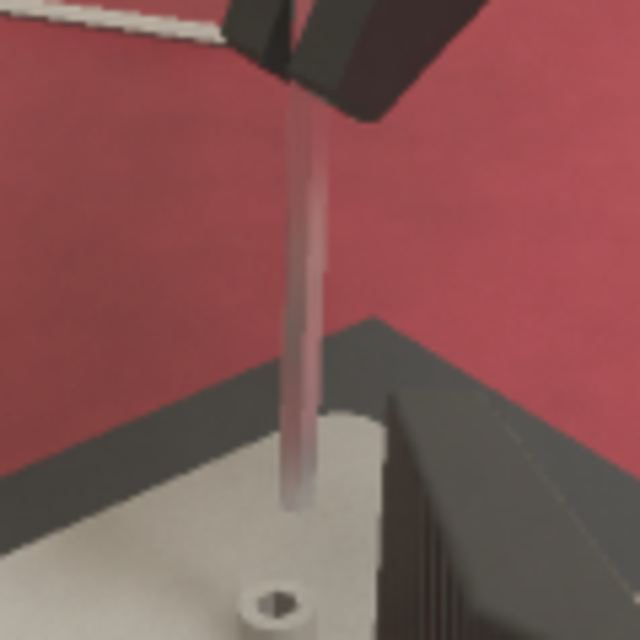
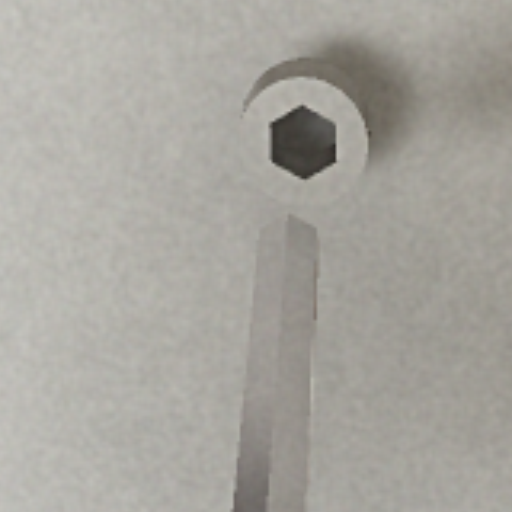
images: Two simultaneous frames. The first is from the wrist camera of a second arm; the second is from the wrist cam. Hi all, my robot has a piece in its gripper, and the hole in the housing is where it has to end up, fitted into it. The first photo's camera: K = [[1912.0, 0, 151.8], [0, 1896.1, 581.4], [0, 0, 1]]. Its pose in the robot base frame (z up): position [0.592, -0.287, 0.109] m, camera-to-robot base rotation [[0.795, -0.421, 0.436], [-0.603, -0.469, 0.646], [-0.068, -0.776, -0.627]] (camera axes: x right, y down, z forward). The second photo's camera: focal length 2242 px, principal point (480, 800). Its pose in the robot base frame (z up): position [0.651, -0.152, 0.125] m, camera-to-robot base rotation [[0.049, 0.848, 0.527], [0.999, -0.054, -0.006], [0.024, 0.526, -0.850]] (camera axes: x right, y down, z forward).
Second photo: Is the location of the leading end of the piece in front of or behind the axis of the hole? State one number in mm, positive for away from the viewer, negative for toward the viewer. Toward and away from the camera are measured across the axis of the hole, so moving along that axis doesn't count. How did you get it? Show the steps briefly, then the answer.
The second photo: leading end at (289, 242), hole at (303, 143)
The first photo: leading end at (296, 504), hole at (277, 604)
Let g be the gap along the axis, d the offset away from the second photo's camera, and s the offset to the right in the second photo
s ≈ 0.1 mm
In the second photo it looks 6.0 mm out along the axis: 0.27 g + 0.96 d = 6.0
In the first photo it looks 10.5 mm out along the axis: 0.77 g + 0.27 d + 0.58 s = 10.5
Solving: g = 12.6 mm, d = 2.7 mm
=> +2.7
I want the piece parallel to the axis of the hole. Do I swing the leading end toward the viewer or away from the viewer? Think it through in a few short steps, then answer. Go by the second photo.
If it were straight, the piece would be seen about 18° from end-on
It's seen about 22° from end-on
Its back end leans 22 - 18 = 4° away from the viewer, so its leading end points toward the viewer
=> away
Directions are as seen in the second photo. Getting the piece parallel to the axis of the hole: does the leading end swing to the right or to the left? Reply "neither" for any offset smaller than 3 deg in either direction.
neither
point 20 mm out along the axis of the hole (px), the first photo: (271, 454)
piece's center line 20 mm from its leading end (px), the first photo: (302, 336)
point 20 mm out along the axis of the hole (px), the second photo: (288, 238)
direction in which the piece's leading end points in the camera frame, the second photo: [-0.04, -0.59, 0.81]
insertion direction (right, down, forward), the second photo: [-0.02, -0.53, 0.85]
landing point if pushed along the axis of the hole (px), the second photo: (298, 182)
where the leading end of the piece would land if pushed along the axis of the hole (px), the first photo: (298, 596)
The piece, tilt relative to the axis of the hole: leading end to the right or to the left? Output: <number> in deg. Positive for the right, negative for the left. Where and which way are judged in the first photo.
-3
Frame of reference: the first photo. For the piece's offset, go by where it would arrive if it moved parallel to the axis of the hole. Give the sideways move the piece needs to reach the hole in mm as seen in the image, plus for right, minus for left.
-2.4 mm
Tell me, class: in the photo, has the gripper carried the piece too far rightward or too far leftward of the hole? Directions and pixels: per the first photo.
It has carried it too far rightward.
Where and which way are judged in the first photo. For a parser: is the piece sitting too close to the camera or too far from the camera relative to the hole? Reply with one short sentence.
It is too far from the camera.
